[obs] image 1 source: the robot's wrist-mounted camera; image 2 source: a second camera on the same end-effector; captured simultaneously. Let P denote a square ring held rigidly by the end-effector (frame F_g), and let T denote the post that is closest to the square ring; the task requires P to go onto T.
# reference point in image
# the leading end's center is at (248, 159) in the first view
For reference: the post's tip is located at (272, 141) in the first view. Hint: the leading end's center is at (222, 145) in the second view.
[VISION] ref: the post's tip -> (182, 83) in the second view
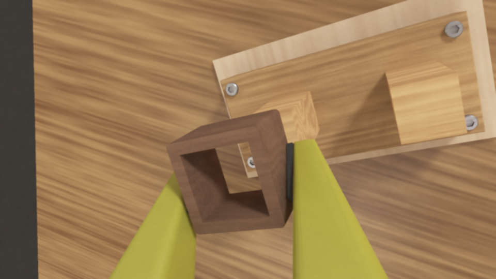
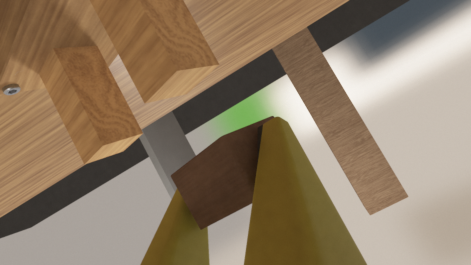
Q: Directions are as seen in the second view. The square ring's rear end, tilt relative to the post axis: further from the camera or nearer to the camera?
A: Nearer
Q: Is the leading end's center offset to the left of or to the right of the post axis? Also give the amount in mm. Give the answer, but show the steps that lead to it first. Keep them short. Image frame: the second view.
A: Leading end at (222, 145), post at (182, 83)
Gap along the axis ≈ 23.3 mm
Pushed straight on, it lands at (187, 81)
Its miss has a component of 5.6 px to the right
Scale that way ≈ 3.13 px/mm
Offset = 5.6 / 3.13 = 1.8 mm
=> Right, 1.8 mm
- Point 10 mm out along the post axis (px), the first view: (265, 150)
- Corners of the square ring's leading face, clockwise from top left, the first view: (198, 126), (278, 107), (302, 195), (223, 204)
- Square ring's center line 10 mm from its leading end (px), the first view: (236, 172)
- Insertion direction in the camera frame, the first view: [0.31, -0.29, 0.91]
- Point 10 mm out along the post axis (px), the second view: (197, 110)
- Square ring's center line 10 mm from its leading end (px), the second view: (238, 172)
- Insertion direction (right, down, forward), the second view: [-0.48, -0.87, 0.10]
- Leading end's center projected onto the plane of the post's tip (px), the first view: (268, 138)
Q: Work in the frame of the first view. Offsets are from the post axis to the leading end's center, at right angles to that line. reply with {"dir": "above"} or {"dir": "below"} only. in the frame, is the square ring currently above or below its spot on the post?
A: {"dir": "above"}
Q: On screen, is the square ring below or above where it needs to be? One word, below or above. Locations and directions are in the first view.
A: above
